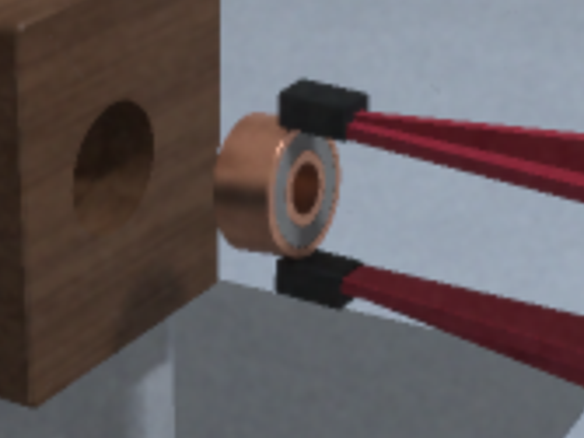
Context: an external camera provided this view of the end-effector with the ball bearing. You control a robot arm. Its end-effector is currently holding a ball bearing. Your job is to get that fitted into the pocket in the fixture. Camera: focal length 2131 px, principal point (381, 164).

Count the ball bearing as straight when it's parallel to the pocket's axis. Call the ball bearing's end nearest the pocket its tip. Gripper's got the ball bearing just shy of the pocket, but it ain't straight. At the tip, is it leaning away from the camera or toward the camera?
Away

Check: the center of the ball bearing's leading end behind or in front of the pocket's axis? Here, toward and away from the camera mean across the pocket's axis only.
Behind

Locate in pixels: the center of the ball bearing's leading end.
(251, 181)

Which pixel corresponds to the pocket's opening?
(114, 168)

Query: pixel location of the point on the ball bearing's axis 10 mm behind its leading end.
(285, 185)

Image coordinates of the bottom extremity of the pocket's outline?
(96, 236)

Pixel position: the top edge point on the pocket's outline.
(132, 100)

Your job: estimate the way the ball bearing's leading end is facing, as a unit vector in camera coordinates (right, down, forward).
[-0.87, -0.10, 0.47]

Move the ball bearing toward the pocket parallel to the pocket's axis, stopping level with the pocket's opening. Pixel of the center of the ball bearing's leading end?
(147, 154)

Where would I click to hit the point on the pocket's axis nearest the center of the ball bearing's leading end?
(220, 196)

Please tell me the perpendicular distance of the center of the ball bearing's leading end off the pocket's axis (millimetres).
14.8
